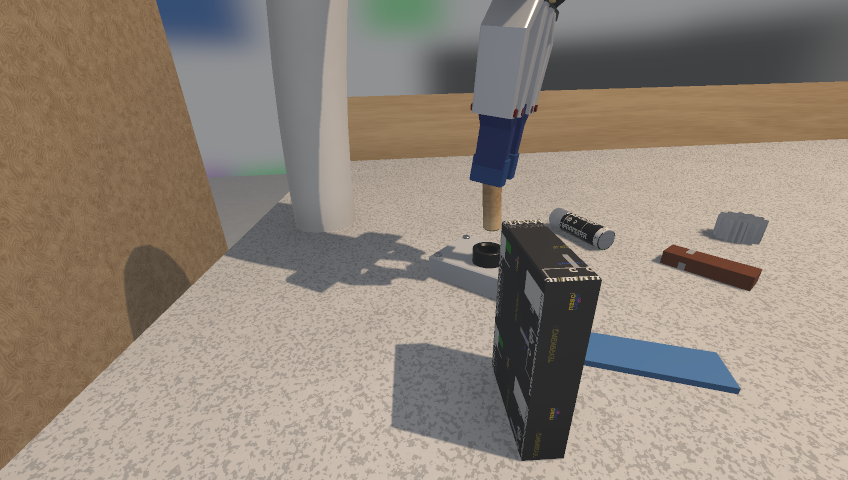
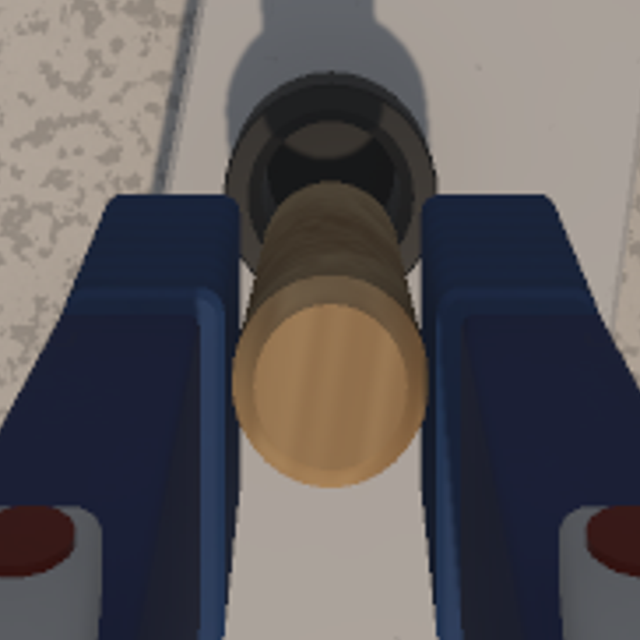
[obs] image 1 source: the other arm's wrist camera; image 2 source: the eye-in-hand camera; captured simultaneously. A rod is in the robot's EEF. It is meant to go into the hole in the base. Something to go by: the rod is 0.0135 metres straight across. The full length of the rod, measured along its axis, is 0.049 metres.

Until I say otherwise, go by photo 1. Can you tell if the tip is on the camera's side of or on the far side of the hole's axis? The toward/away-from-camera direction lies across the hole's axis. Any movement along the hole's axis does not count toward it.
camera's side
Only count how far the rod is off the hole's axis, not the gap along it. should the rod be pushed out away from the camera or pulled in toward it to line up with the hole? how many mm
pushed out away from the camera, 0.6 mm
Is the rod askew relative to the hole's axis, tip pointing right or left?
right
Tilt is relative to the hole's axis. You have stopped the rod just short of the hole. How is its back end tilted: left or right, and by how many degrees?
Left, 2.8°
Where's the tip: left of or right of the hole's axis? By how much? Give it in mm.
right, 2.0 mm
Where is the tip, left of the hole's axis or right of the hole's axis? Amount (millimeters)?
right, 2.0 mm
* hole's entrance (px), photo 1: (488, 247)
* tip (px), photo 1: (492, 229)
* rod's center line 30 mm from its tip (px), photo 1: (492, 190)
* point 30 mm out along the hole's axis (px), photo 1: (490, 211)
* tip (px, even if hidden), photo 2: (330, 251)
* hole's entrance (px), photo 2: (330, 196)
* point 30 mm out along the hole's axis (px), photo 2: (330, 263)
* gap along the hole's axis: 16.2 mm
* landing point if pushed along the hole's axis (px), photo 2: (330, 216)
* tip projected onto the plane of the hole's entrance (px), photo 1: (490, 248)
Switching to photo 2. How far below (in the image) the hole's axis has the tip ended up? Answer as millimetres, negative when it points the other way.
2.1
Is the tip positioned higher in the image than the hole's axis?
no
